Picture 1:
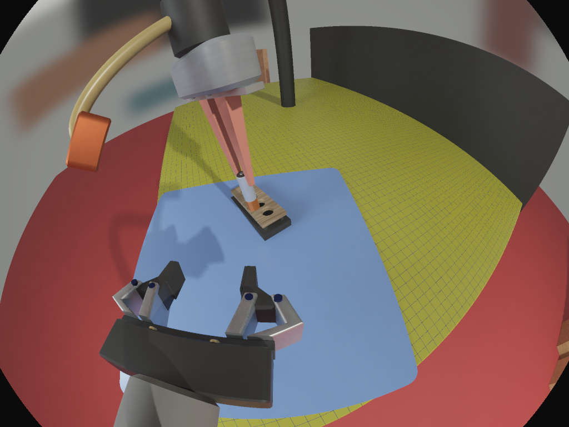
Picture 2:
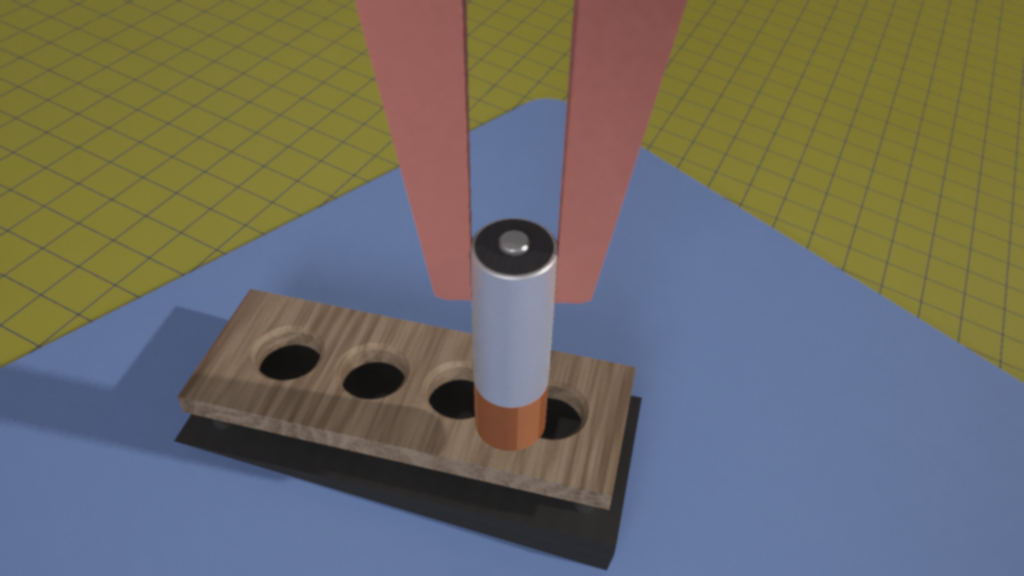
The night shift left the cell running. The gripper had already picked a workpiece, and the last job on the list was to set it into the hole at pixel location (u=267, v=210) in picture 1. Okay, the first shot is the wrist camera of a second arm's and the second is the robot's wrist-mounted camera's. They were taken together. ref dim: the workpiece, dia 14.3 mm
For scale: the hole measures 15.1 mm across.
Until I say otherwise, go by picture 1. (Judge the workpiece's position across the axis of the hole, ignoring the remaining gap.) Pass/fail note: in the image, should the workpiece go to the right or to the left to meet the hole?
To the right
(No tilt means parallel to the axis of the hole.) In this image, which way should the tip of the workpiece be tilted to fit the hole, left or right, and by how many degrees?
Left, 3 degrees
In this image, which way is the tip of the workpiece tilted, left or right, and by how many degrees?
Right, 3 degrees
